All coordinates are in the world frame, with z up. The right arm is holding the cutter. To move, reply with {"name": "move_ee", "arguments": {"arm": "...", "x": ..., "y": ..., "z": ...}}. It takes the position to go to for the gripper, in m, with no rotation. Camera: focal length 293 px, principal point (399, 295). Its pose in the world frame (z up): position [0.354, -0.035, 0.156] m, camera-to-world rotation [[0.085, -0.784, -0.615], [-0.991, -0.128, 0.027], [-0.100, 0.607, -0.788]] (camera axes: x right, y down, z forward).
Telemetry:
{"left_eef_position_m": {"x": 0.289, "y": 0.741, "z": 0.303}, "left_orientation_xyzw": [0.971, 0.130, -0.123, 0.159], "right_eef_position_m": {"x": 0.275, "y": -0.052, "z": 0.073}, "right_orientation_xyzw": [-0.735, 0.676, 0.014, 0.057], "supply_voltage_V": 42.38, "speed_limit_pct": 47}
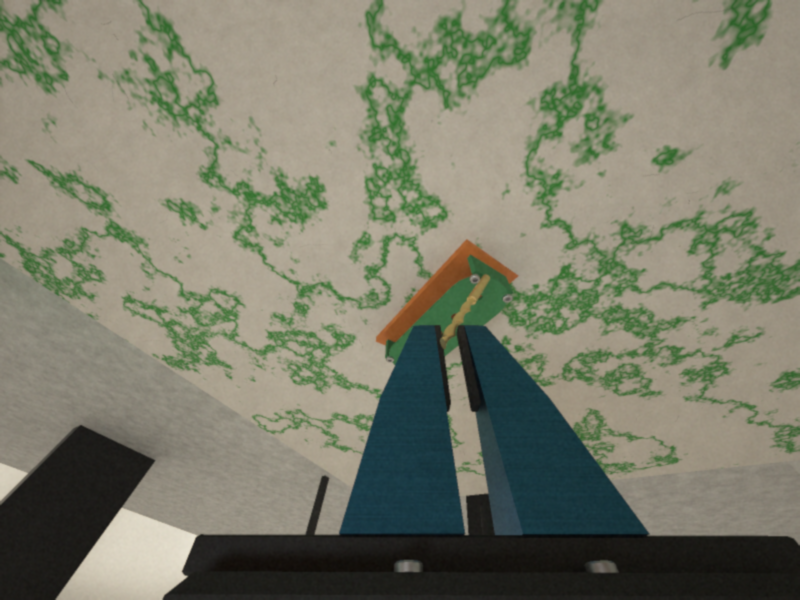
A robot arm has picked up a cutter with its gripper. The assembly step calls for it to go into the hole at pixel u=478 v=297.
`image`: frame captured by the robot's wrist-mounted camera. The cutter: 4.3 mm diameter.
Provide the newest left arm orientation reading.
[0.971, 0.130, -0.123, 0.159]

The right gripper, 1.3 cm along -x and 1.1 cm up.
{"name": "move_ee", "arguments": {"arm": "right", "x": 0.262, "y": -0.052, "z": 0.084}}

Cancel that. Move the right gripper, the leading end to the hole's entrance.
{"name": "move_ee", "arguments": {"arm": "right", "x": 0.260, "y": -0.052, "z": 0.071}}
